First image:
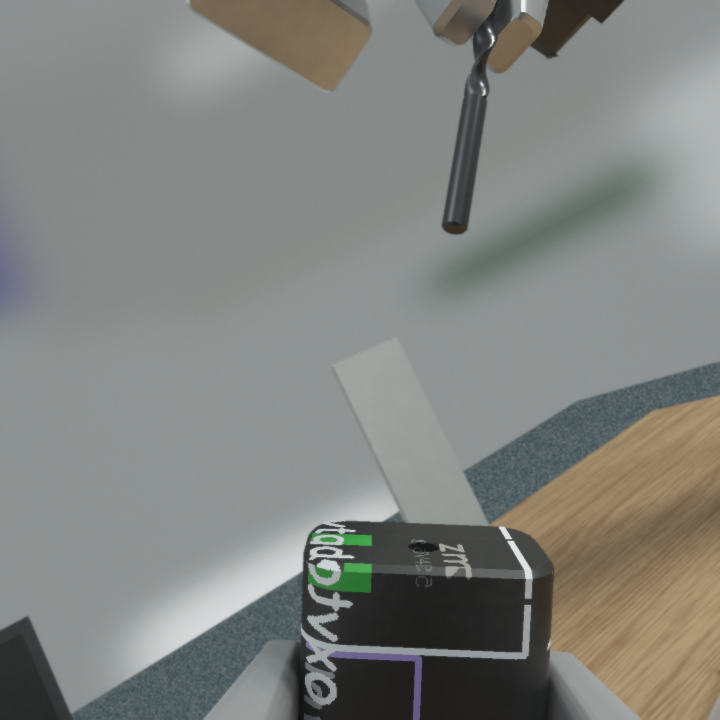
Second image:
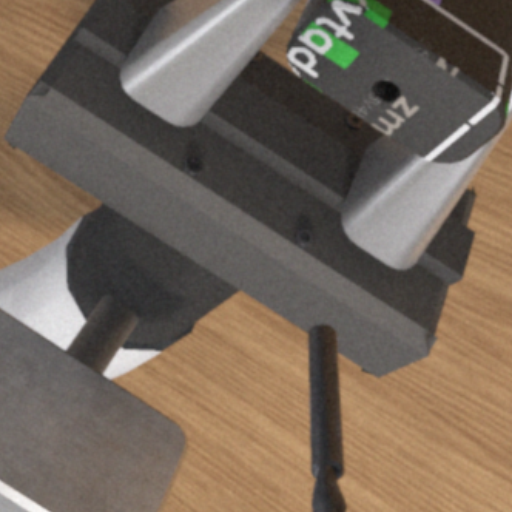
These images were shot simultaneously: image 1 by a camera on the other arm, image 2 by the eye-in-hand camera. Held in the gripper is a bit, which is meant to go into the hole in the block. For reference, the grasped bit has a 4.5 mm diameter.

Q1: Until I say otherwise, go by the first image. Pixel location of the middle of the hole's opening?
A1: (423, 545)
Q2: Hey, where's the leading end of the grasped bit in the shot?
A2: (454, 229)
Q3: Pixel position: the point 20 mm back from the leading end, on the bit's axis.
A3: (470, 128)
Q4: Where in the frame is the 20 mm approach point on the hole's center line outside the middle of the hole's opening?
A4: (427, 434)
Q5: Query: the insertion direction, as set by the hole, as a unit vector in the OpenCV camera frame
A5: [-0.03, 1.00, 0.06]
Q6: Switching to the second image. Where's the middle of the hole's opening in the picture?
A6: (386, 91)
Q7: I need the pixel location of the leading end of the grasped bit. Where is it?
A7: (322, 332)
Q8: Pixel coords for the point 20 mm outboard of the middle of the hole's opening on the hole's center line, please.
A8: (362, 162)
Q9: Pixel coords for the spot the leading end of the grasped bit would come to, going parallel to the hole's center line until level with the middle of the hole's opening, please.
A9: (395, 103)
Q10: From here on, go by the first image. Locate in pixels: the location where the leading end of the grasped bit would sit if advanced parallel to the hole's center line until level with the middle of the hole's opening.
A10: (440, 548)
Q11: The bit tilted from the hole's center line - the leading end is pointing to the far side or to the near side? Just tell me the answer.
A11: Near side
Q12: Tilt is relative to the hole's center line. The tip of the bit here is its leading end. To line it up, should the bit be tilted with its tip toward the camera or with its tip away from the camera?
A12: Tilt it 18° with its tip away from the camera.
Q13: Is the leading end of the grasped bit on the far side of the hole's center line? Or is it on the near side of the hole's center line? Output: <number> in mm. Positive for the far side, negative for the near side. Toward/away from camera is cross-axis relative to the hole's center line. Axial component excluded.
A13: -0.7
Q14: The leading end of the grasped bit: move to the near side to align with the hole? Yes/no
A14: No
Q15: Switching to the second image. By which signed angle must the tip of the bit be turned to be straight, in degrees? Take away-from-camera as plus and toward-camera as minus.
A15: -13°
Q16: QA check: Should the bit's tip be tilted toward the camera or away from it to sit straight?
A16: The tip should be tilted 13° toward the camera.
